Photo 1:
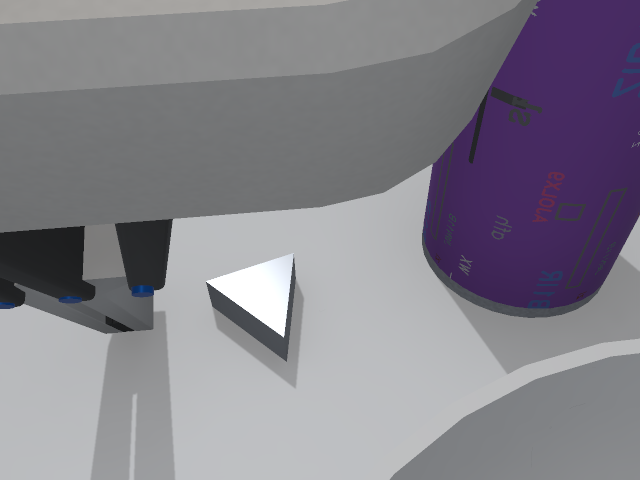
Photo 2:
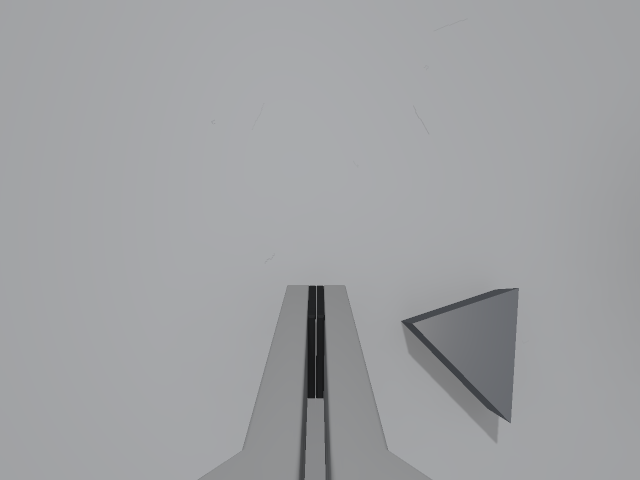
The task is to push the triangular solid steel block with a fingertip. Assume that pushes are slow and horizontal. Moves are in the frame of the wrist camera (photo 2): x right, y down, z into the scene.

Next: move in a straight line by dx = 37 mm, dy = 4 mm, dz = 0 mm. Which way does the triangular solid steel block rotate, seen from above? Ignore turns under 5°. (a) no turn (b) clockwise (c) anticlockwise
b

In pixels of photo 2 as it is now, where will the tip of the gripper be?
[449, 338]

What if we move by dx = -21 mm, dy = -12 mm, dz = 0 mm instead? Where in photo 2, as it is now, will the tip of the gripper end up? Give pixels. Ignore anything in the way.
[241, 280]
